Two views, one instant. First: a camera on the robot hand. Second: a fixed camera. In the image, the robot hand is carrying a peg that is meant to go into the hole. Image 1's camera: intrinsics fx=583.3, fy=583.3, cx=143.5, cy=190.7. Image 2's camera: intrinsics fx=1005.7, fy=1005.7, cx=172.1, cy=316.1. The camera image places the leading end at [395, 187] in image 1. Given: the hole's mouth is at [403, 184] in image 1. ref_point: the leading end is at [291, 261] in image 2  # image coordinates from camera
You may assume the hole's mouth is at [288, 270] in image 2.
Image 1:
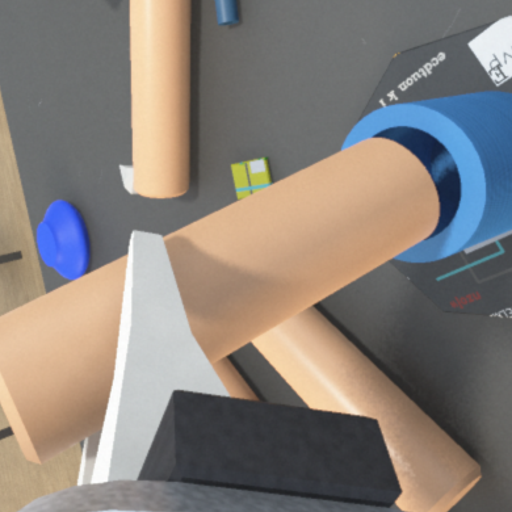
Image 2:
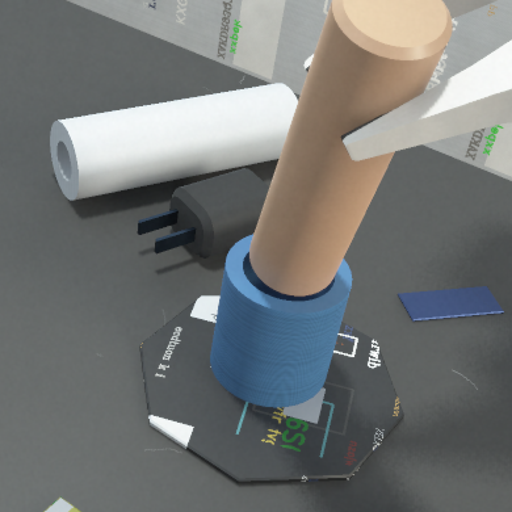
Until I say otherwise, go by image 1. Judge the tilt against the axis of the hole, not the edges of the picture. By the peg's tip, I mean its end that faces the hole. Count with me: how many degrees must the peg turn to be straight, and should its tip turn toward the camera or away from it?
14 degrees, away from the camera.

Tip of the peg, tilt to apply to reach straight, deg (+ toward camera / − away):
-14°

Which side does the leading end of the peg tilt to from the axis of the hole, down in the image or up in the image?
up

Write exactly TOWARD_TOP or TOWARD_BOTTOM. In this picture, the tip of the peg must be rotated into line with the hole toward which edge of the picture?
TOWARD_BOTTOM
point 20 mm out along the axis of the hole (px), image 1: [353, 197]
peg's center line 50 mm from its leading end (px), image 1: [236, 272]
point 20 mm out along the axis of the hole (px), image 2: [299, 220]
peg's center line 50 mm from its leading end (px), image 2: [332, 162]
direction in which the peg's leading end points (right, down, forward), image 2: [-0.12, 0.50, 0.86]
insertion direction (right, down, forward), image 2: [-0.09, 0.73, 0.67]
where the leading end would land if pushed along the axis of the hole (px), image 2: [289, 270]
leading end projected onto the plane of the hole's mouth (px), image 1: [404, 185]

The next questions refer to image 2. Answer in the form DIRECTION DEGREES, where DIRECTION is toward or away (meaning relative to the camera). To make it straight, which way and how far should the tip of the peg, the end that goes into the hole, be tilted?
toward 16

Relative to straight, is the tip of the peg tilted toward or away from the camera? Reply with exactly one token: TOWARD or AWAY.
AWAY
